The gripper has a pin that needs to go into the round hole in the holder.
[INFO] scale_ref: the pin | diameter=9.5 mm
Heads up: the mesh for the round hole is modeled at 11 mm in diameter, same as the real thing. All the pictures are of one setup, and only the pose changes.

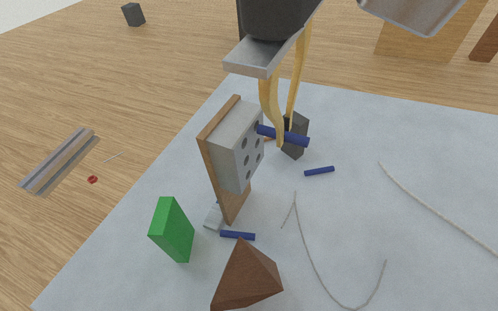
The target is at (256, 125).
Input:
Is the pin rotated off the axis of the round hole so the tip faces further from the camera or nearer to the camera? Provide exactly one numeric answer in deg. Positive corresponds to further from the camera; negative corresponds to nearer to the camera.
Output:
+1
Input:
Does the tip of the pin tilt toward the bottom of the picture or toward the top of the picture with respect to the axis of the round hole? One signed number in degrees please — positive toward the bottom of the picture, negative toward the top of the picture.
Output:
+1
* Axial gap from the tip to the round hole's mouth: 3 mm

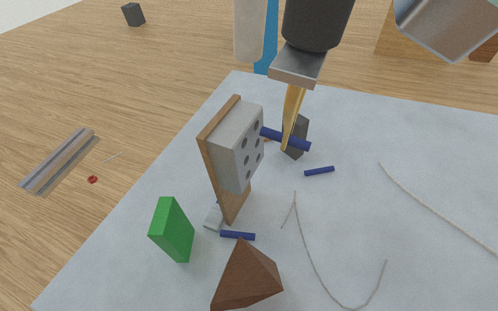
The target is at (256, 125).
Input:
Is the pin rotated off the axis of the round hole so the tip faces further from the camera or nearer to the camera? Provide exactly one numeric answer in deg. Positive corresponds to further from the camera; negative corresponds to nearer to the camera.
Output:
-8
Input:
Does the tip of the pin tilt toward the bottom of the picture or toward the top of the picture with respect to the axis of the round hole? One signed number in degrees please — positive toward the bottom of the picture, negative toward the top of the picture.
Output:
-2
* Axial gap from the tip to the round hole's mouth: 4 mm

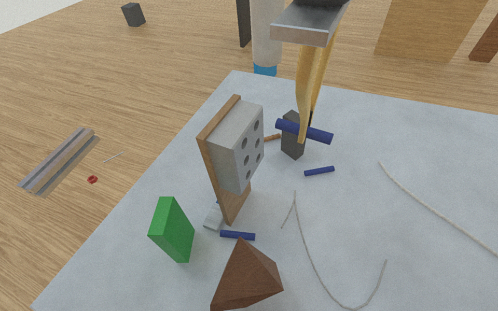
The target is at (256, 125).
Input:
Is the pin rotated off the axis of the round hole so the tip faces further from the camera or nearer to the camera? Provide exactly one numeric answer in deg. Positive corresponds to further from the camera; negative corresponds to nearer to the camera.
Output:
+3
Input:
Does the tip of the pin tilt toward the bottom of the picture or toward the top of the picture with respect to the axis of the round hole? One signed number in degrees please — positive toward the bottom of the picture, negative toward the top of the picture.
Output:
-1
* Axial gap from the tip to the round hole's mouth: 20 mm

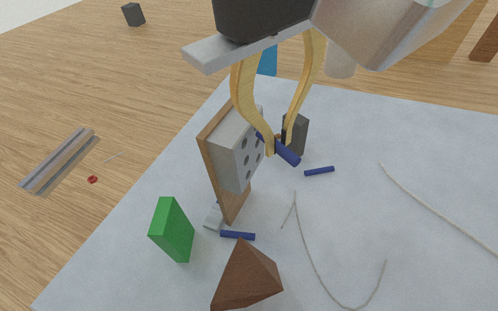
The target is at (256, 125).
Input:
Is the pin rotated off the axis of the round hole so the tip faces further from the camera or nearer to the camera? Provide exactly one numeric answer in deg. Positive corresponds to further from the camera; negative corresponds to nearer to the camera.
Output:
+17
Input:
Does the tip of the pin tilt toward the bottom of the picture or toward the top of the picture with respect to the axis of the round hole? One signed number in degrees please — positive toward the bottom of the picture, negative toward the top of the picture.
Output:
-17
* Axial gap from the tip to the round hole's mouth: 5 mm

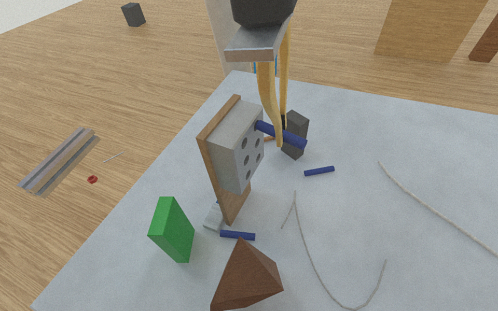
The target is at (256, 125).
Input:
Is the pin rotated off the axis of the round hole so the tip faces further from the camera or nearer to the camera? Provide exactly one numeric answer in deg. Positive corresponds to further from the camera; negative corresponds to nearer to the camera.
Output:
+6
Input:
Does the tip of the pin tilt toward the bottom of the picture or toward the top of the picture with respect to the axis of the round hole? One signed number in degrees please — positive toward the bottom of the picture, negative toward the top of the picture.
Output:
-7
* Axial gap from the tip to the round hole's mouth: 1 mm

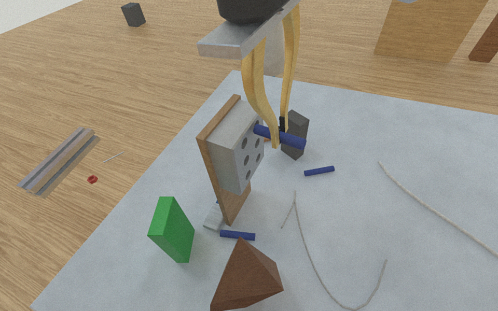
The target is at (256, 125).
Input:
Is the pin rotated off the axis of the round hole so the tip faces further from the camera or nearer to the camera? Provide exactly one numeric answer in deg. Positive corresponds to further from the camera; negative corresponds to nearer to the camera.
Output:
+11
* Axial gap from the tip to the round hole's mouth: 2 mm
